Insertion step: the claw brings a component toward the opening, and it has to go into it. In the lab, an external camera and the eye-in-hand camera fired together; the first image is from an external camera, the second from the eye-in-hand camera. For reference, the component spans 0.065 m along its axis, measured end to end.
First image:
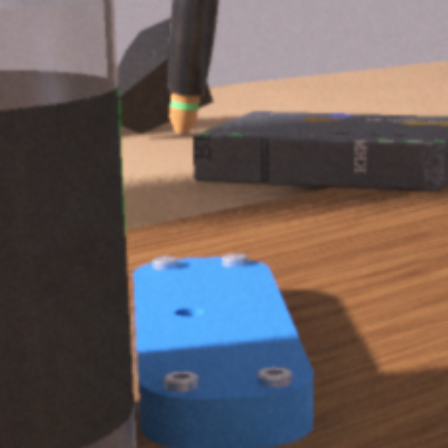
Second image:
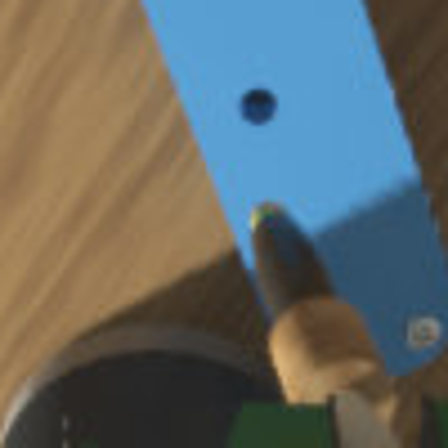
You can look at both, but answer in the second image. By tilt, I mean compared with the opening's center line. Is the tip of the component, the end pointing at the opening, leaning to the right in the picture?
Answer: No
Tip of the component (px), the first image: x=182, y=132
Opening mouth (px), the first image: x=188, y=312
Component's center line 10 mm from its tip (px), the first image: x=189, y=61
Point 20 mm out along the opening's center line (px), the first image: x=184, y=179
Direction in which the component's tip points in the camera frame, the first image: [-0.12, 0.91, 0.39]
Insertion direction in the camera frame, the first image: [0.02, 0.93, 0.36]
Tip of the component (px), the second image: x=265, y=210
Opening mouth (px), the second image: x=258, y=106
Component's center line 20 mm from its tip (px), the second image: x=303, y=302
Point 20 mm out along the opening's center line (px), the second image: x=264, y=181
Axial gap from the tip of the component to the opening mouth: 27 mm
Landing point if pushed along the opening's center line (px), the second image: x=257, y=106
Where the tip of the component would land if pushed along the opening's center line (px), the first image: x=188, y=312
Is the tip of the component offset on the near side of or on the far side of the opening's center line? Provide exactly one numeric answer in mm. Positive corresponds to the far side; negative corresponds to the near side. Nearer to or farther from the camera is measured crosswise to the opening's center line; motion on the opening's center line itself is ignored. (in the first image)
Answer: 0
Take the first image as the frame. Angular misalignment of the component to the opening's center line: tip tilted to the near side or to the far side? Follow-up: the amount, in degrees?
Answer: Far side, 2 degrees
